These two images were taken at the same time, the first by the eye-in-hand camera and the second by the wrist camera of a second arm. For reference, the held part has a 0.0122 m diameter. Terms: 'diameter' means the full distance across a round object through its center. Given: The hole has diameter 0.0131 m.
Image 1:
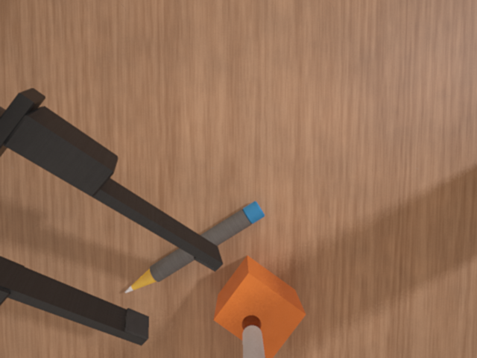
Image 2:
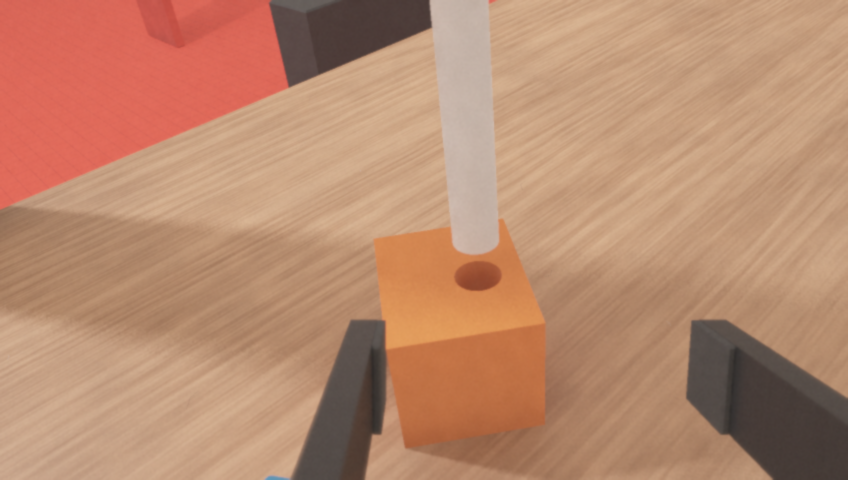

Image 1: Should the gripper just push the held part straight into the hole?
Yes. It's lined up and straight, so slide it straight in.
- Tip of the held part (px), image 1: (252, 334)
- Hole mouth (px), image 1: (251, 324)
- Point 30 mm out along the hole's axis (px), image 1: (253, 353)
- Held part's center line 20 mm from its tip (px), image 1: (253, 355)
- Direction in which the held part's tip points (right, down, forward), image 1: [0.01, -0.05, 1.00]
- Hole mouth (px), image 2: (477, 275)
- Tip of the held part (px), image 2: (475, 240)
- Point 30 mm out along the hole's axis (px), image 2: (471, 181)
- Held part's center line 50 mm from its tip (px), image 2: (462, 57)
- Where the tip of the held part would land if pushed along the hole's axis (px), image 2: (478, 275)
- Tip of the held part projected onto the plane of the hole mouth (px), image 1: (251, 324)
